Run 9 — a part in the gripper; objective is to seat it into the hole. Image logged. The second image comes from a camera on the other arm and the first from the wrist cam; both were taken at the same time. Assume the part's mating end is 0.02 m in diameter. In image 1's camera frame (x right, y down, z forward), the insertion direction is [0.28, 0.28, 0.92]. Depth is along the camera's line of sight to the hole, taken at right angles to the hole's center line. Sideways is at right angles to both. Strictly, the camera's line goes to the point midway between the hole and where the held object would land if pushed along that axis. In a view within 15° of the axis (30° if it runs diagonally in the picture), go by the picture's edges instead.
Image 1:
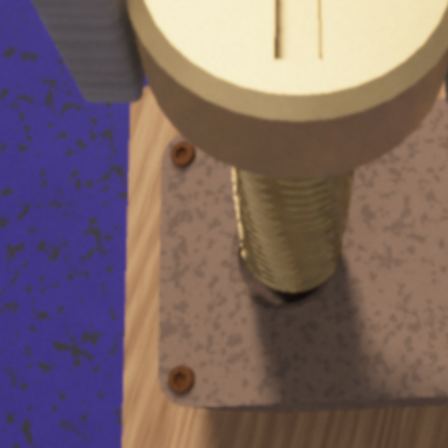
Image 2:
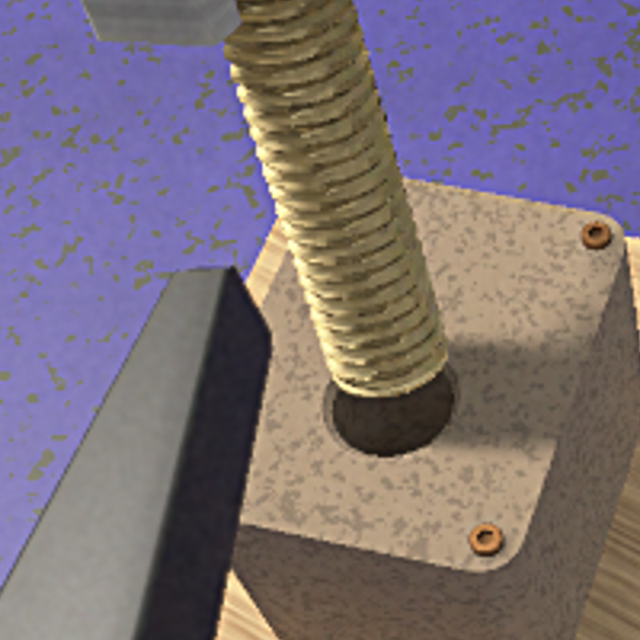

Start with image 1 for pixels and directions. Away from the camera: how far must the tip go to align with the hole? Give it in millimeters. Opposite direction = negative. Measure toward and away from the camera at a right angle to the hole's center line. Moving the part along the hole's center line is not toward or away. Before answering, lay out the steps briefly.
Image 1: tip at (292, 245), hole at (283, 252)
Image 2: tip at (391, 363), hole at (391, 400)
Let g be the gap along the axis, d the offset away from image 1's camera, and s the offset downward in image 1
s ≈ -2.2 mm
In image 1 it looks -0.9 mm out along the axis: 0.35 g + 0.94 d + 0.02 s = -0.9
In image 2 it looks 5.7 mm out along the axis: 0.57 g - 0.25 d - 0.78 s = 5.7
Solving: g = 5.7 mm, d = -3.0 mm
So: 3.0
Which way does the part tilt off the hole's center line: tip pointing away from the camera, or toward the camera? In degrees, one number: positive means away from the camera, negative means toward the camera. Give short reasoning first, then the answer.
Tip at (292, 245)
50 mm back along its center line: (294, 129)
If it were straight, that would be at (192, 182)
The difference has a component of 50.4 px toward the camera
At about 6.14 px/mm, that's 50.4 / 6.14 = 8.2 mm
Its rear end leans asin(8.2 / 50) = 9° that way, so its tip points away from the camera
So: 9
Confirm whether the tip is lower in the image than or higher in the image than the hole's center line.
higher
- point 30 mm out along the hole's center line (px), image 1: (230, 222)
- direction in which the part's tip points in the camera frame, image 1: [-0.02, 0.44, 0.90]
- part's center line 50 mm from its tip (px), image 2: (308, 89)
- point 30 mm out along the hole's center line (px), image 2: (348, 294)
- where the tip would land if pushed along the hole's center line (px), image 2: (398, 381)
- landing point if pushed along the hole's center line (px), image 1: (300, 250)
